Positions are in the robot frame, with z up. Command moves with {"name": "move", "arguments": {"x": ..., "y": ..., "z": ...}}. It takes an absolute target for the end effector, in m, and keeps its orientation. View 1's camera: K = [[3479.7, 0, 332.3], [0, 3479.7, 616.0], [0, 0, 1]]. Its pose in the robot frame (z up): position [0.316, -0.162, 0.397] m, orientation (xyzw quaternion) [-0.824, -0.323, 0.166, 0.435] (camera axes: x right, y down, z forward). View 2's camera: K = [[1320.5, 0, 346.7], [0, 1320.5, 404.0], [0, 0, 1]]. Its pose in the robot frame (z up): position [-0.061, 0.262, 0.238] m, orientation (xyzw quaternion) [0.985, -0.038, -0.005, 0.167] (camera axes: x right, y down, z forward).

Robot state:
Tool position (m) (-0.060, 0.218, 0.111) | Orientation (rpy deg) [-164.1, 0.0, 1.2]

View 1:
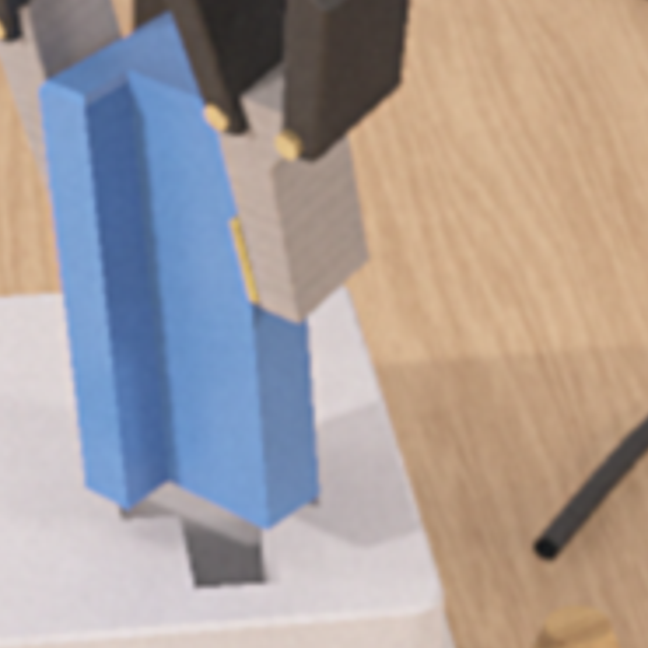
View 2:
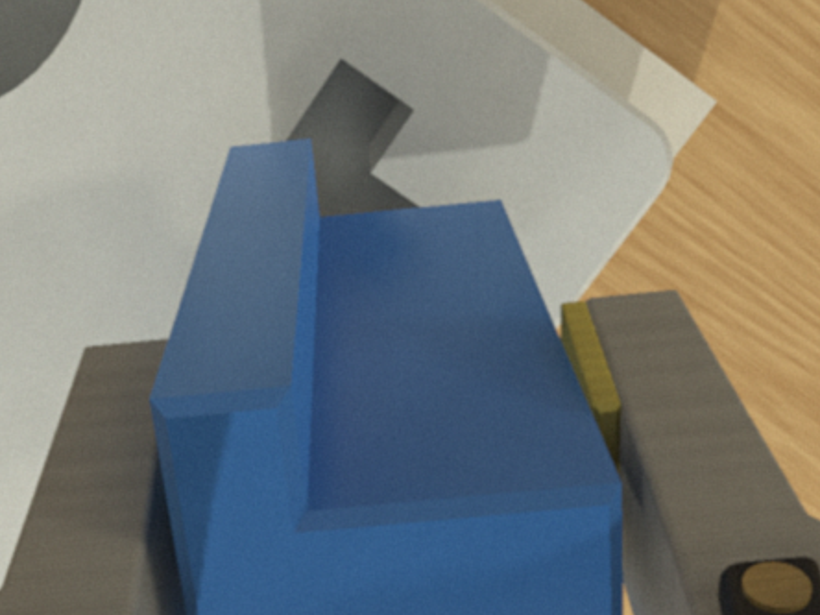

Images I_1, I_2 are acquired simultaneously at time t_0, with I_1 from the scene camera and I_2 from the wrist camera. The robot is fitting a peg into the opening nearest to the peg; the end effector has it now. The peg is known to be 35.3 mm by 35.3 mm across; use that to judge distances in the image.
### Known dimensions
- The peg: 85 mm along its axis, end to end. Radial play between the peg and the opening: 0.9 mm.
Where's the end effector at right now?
(-0.060, 0.218, 0.111)
